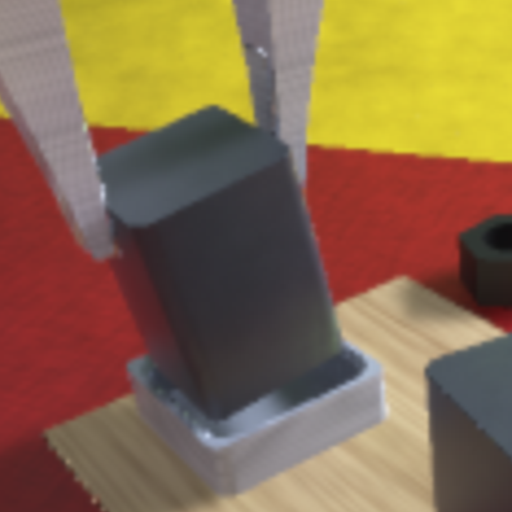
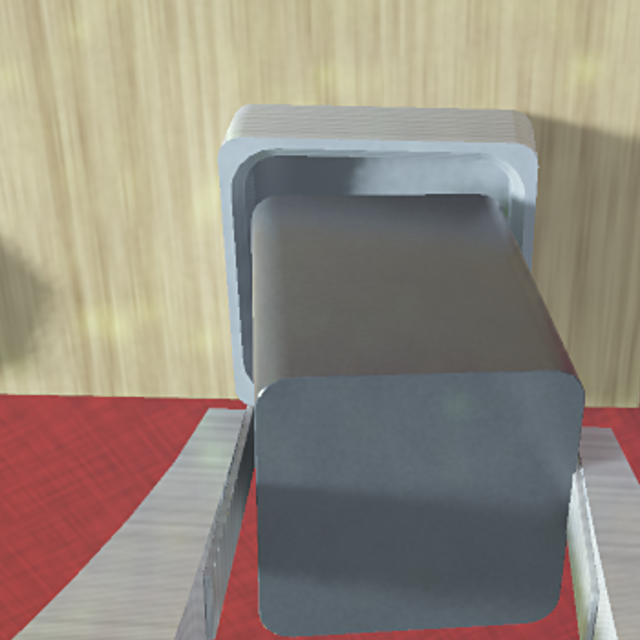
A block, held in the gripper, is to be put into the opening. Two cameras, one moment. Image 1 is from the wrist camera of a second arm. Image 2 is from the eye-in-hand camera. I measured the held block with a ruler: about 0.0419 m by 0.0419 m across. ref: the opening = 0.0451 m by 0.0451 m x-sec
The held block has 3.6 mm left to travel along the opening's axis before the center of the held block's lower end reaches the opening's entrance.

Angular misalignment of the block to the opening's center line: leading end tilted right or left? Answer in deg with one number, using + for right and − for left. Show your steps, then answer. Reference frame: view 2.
Leading end at (376, 307)
50 mm back along its center line: (410, 478)
If it were straight, that would be at (357, 484)
The difference has a component of 52.5 px right
At about 7.31 px/mm, that's 52.5 / 7.31 = 7.2 mm
Its back end leans asin(7.2 / 50) = 8° that way, so its leading end points left
=> -8

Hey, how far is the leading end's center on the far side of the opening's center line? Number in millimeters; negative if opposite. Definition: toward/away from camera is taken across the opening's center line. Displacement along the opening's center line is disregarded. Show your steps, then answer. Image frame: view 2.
View 2: leading end at (376, 307), opening at (378, 283)
View 1: leading end at (245, 351), opening at (252, 366)
Let g be the gap along the axis, d the offset away from view 2's camera, and s the offset to the right in view 2
s ≈ 0.1 mm
In view 2 it looks 4.1 mm out along the axis: 0.47 g + 0.88 d = 4.1
In view 1 it looks 4.4 mm out along the axis: 0.85 g + 0.5 d - 0.18 s = 4.4
Solving: g = 3.6 mm, d = 2.7 mm
=> 2.7

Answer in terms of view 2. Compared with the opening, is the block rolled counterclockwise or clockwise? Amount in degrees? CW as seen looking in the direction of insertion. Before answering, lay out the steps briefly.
Across its leading end, its midline runs from (253, 309) to (496, 304)
Matched to the opening, that would run from (253, 313) to (496, 301)
So it's rolled about 2° clockwise
=> Clockwise, 2°

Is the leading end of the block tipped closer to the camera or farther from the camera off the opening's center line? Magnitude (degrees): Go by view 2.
Farther, 2°

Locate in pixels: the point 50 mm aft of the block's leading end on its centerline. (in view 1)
(187, 188)

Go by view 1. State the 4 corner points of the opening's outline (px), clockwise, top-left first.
(140, 364), (278, 306), (368, 368), (219, 438)

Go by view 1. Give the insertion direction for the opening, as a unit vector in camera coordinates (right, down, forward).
[0.08, 0.81, 0.59]

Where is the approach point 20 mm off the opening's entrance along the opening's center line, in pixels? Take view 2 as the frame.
(372, 342)

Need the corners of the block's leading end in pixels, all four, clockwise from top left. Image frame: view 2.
(250, 194), (505, 193), (487, 406), (255, 413)

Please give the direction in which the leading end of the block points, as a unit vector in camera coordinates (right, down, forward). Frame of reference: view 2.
[-0.14, -0.48, 0.86]

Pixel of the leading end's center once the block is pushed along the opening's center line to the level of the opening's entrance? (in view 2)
(377, 297)

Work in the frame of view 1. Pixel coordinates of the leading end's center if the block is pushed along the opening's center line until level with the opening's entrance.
(247, 362)
